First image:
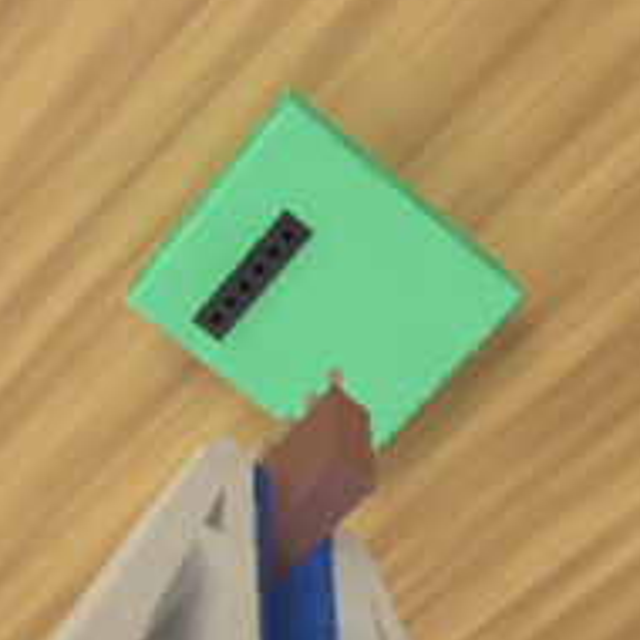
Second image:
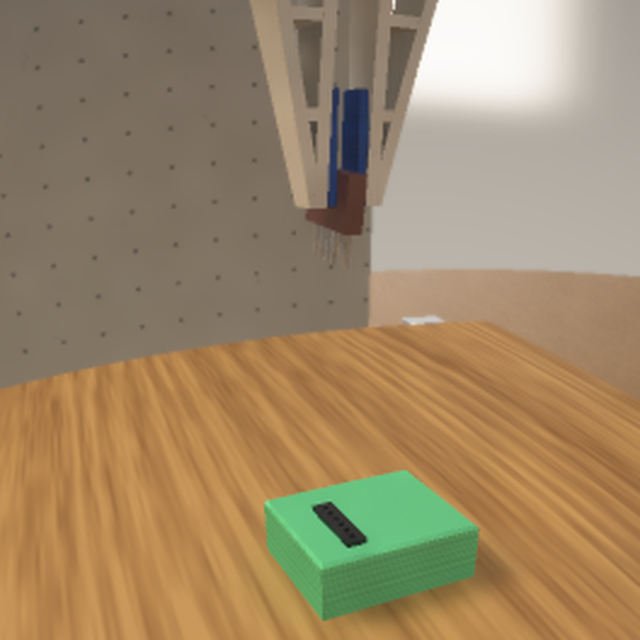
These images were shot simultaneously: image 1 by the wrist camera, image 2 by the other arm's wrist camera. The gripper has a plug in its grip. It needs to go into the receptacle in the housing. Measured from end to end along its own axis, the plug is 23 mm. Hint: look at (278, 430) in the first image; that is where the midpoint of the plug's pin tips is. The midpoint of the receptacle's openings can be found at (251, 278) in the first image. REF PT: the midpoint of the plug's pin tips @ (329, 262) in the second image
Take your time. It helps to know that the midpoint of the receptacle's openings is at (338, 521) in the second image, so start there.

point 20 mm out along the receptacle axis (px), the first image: (248, 318)
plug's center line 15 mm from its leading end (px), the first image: (274, 506)
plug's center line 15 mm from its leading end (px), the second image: (334, 203)
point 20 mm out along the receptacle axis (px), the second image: (338, 455)
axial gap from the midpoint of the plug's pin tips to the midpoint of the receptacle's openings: 70.2 mm
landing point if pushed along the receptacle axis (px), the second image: (330, 511)
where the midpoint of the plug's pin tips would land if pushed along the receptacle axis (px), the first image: (279, 250)
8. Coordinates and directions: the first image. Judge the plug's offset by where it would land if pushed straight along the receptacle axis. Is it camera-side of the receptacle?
Yes.
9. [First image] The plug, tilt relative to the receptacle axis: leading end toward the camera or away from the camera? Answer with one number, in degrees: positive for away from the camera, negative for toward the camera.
-5
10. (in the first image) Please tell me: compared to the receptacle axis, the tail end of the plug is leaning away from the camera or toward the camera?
away
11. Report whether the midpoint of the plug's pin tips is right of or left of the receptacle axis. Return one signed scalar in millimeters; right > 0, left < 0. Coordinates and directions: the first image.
+4.2
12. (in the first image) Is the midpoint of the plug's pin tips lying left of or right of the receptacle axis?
right
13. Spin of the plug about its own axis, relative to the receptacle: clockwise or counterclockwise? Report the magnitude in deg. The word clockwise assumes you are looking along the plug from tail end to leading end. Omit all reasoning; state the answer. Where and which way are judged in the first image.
0°
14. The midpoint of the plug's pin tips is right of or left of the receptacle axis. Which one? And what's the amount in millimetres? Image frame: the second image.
2.2 mm left
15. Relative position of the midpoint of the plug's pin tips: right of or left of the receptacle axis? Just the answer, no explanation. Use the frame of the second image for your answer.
left
